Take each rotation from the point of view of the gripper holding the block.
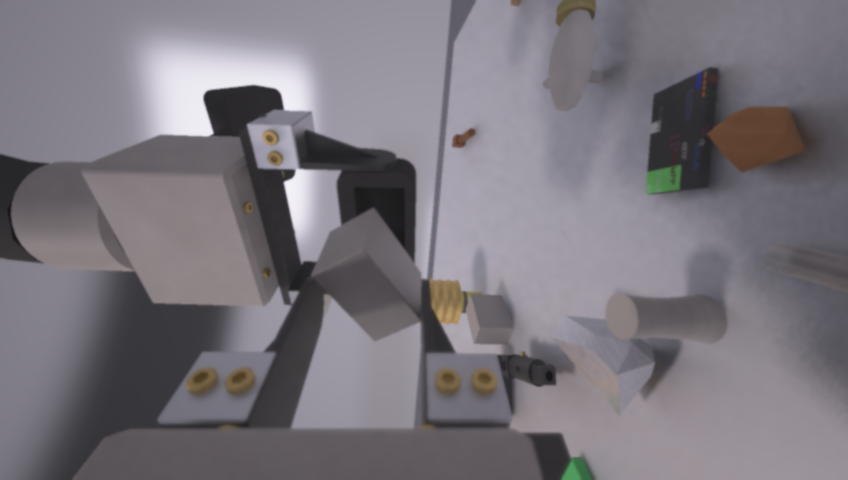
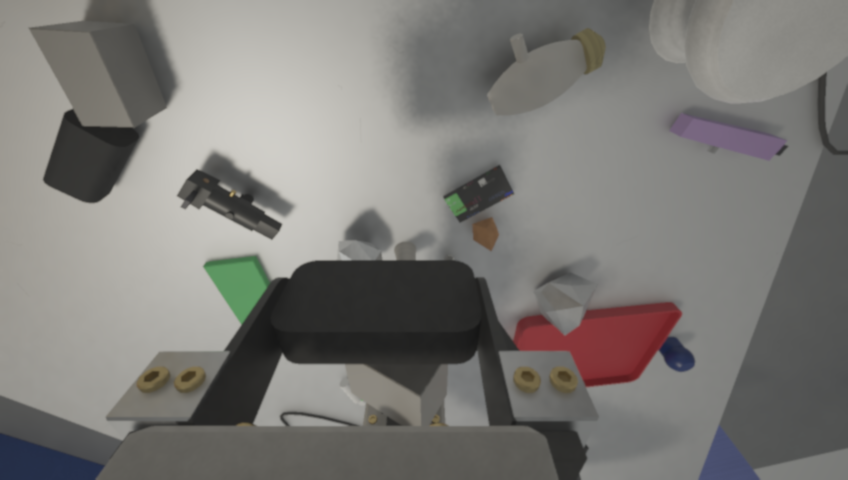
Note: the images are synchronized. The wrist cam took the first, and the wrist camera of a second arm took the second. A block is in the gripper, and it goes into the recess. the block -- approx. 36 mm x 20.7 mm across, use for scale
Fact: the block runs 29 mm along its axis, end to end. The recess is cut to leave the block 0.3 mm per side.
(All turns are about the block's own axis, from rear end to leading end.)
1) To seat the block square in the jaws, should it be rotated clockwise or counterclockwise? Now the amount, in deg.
Clockwise, 32 degrees
